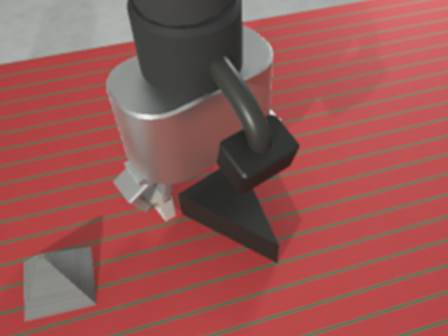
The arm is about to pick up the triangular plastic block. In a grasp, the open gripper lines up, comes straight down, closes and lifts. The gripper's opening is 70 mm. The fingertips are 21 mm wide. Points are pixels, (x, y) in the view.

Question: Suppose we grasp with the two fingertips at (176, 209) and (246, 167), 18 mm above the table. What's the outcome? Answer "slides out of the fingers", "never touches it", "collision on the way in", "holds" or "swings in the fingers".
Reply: holds
